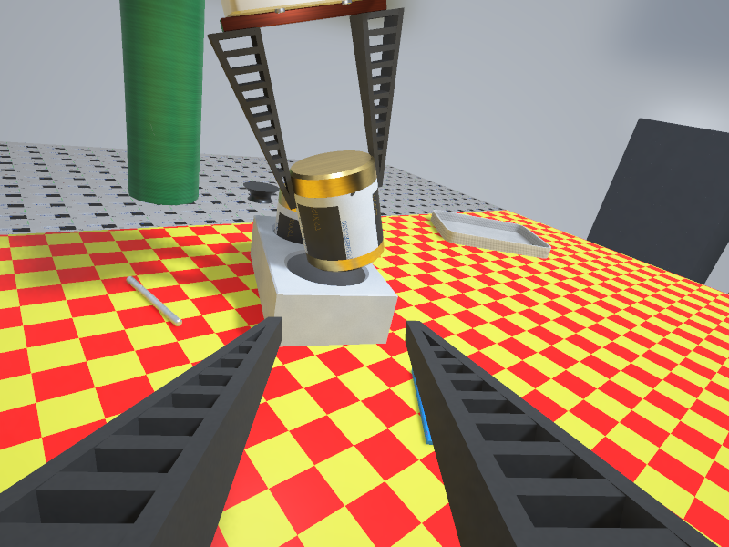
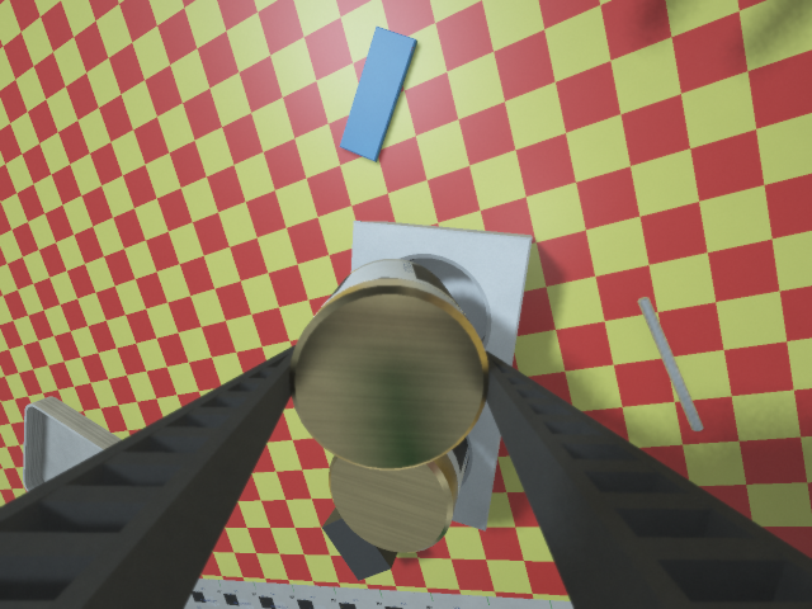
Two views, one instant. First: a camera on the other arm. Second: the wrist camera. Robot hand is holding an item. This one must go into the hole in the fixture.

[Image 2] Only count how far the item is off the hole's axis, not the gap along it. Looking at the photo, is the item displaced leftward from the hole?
Yes
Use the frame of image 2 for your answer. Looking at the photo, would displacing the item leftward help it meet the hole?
No
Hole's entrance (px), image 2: (424, 319)
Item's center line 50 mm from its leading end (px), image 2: (390, 365)
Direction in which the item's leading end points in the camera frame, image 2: [-0.03, -0.23, 0.97]
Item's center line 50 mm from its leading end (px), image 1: (334, 183)
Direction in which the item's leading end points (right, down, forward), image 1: [0.12, 0.86, 0.50]
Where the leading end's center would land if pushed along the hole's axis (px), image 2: (400, 314)
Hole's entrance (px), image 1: (327, 266)
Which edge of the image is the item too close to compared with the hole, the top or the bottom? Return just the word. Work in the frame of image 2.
top
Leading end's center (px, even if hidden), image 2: (392, 320)
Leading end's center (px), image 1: (345, 253)
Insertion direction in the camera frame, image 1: [-0.19, 0.90, 0.39]
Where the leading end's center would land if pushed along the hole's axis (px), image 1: (343, 267)
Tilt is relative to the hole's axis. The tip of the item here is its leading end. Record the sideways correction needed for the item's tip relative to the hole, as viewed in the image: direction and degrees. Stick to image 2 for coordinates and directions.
Right, 19°
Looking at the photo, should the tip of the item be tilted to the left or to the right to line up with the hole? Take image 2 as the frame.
To the right.
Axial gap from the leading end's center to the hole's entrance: 10.5 mm
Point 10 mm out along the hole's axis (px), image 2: (418, 325)
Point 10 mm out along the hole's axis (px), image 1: (329, 252)
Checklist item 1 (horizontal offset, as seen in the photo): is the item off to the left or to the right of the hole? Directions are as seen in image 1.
Right
